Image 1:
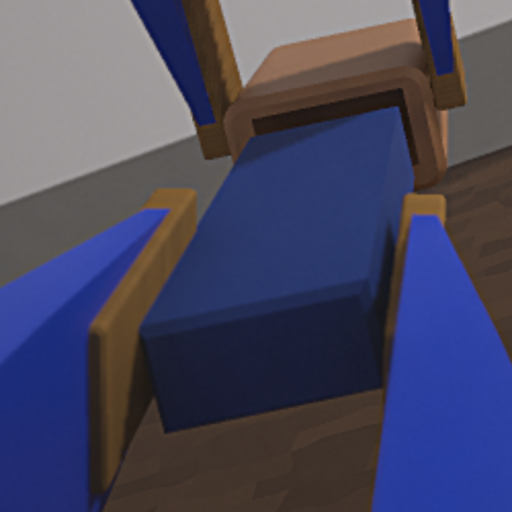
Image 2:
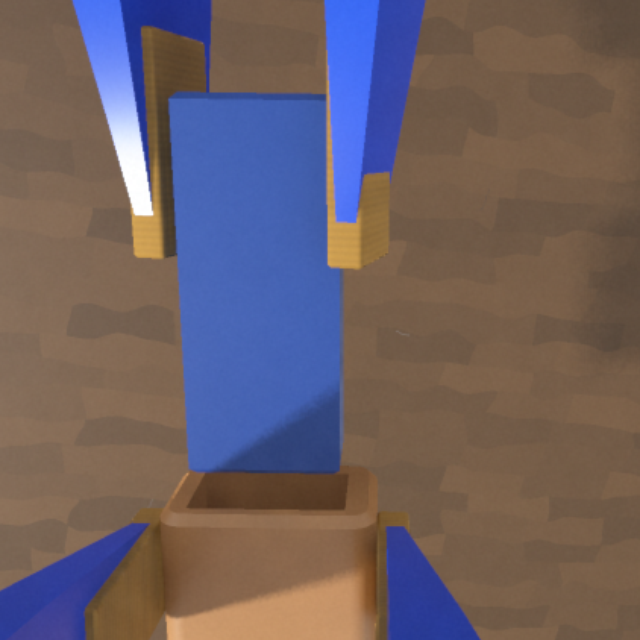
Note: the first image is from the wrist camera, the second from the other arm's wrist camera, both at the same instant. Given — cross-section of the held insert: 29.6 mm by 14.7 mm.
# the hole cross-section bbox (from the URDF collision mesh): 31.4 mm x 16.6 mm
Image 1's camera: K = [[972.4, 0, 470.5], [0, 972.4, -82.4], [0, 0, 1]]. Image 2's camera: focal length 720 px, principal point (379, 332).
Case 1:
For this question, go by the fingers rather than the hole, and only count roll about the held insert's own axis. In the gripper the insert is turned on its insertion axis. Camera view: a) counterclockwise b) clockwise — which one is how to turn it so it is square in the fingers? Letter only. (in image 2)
b
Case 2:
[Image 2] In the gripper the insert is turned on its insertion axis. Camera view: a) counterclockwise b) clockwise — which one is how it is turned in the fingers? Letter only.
a
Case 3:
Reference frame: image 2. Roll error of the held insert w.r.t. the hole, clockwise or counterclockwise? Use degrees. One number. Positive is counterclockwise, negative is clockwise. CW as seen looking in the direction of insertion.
0
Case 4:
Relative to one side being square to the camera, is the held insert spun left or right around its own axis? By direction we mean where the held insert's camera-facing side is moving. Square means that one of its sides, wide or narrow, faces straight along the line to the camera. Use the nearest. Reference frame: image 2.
Left
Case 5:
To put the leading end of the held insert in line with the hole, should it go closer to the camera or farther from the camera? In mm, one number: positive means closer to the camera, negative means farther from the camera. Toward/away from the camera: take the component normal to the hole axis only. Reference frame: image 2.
0
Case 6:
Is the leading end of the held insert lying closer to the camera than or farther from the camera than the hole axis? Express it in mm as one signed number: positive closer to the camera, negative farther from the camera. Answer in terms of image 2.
0
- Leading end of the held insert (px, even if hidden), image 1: (333, 154)
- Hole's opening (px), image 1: (335, 141)
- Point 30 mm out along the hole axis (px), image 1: (315, 201)
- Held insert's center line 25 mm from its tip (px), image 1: (315, 207)
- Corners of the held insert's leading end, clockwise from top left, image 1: (259, 139), (394, 111), (407, 170), (273, 198)
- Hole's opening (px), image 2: (271, 490)
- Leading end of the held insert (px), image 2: (269, 460)
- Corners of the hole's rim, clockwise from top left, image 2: (205, 472), (348, 474), (345, 510), (185, 508)
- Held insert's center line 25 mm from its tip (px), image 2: (266, 343)
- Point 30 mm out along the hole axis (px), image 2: (268, 351)
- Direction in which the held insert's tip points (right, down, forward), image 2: [-0.01, 0.97, 0.24]
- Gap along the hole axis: 7 mm
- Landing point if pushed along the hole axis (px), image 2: (270, 489)
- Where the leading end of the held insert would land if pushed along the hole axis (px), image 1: (337, 143)
